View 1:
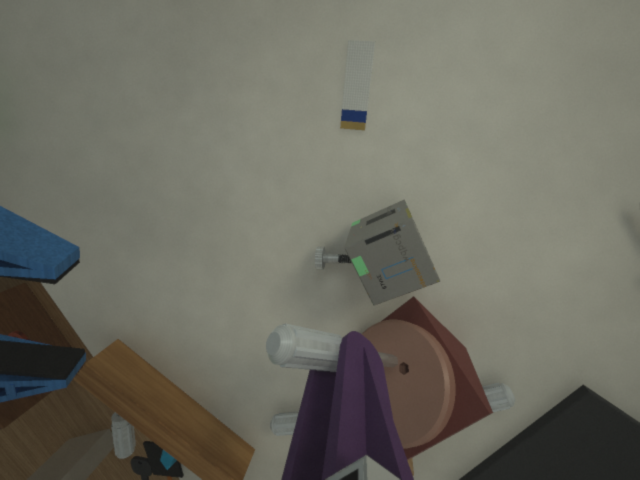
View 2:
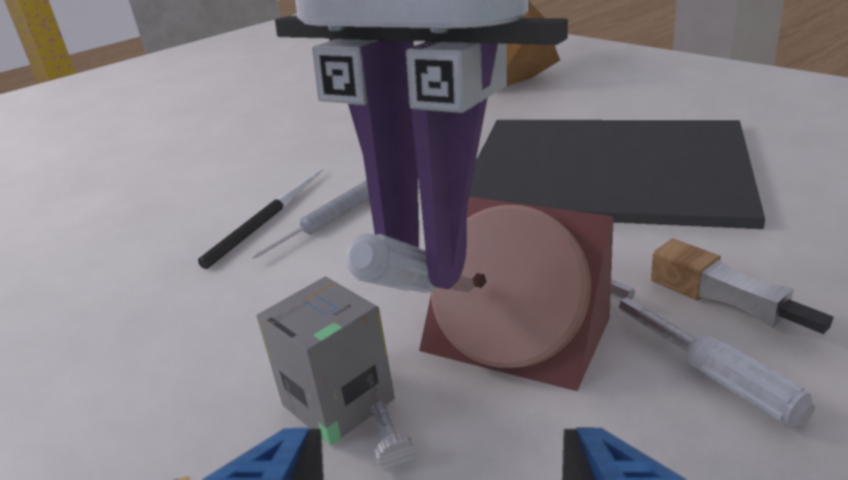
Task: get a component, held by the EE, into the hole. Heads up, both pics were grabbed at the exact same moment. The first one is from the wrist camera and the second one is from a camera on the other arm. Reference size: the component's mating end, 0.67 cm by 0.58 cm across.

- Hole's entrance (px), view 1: [403, 368]
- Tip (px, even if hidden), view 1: [393, 361]
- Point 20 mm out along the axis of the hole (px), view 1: [385, 366]
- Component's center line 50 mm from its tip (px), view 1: [336, 352]
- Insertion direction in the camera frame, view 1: [0.64, 0.34, 0.68]
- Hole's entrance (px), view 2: [479, 280]
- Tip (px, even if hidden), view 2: [467, 285]
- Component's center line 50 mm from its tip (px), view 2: [414, 270]
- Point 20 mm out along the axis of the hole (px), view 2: [461, 274]
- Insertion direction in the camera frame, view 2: [0.42, 0.16, 0.89]
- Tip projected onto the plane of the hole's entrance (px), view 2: [475, 287]
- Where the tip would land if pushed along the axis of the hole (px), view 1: [402, 362]
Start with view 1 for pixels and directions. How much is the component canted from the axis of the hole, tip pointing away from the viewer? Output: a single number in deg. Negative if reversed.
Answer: 0
